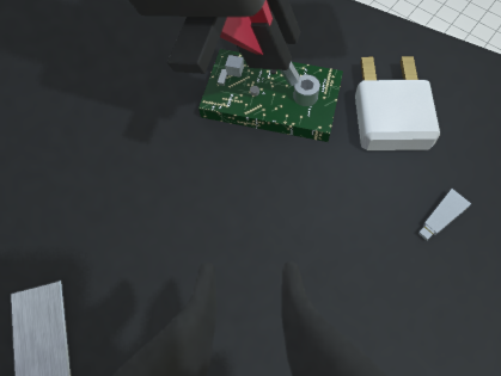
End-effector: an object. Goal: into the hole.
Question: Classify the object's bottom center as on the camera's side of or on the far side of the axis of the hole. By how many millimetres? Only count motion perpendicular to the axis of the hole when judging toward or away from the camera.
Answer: Far side, 1.0 mm
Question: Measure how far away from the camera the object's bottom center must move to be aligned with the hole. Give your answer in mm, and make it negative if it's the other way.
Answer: -1.0
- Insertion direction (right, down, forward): [-0.01, 0.44, 0.90]
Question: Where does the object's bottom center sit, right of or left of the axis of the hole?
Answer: Left
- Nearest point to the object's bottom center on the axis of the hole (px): (307, 83)
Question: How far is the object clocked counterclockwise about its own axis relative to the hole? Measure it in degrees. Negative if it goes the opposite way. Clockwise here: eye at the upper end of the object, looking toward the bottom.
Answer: -1
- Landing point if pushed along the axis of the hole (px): (294, 82)
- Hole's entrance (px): (307, 84)
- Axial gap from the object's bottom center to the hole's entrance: 1.3 mm
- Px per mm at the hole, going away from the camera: 1.6
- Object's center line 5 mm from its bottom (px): (290, 74)
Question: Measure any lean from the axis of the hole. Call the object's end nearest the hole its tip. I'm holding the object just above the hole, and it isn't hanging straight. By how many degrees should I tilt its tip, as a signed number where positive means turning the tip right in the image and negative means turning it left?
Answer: -24°
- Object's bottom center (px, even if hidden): (294, 80)
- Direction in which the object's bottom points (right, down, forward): [0.41, 0.40, 0.82]
